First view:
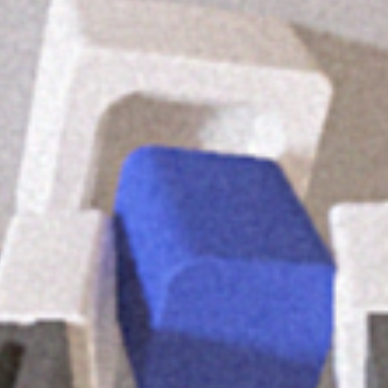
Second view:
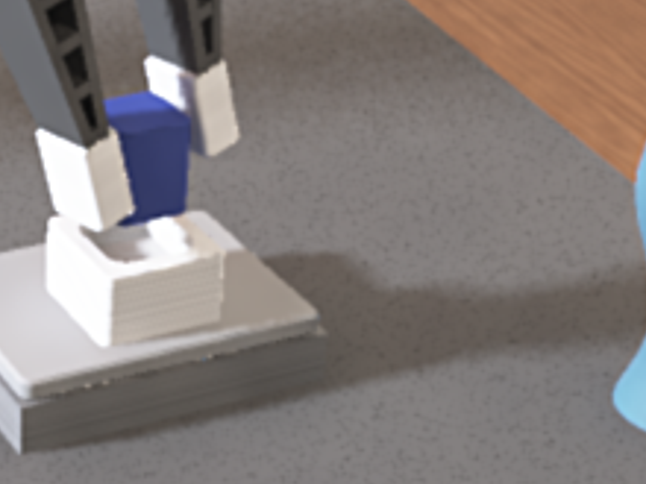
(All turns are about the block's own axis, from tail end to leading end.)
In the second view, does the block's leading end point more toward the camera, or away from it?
away

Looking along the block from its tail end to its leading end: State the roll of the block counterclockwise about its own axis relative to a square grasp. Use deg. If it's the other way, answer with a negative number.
-15

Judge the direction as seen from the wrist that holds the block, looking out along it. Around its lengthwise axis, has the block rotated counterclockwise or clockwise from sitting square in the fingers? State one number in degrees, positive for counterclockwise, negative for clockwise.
-15

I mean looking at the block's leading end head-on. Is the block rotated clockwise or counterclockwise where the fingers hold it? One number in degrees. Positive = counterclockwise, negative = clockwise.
15

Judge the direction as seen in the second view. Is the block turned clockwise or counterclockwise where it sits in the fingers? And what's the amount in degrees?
clockwise, 15°
